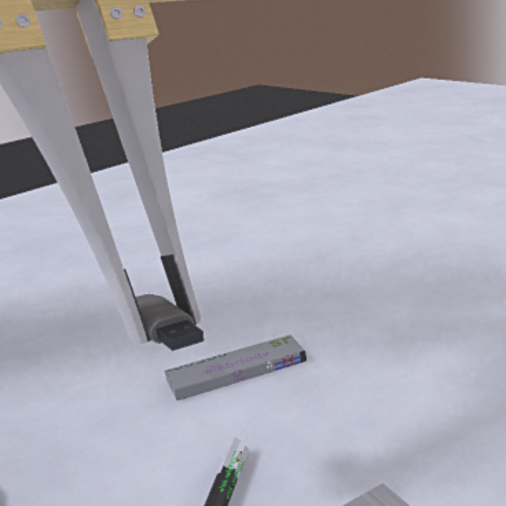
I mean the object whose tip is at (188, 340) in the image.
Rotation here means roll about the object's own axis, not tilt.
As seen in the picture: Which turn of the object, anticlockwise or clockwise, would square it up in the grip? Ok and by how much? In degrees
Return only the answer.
4.4° anticlockwise

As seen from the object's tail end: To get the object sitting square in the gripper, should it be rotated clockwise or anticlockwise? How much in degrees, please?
4.4° clockwise

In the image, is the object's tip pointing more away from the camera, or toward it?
toward

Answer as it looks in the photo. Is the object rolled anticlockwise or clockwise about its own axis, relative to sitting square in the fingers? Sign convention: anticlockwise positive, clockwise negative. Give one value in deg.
-4.4
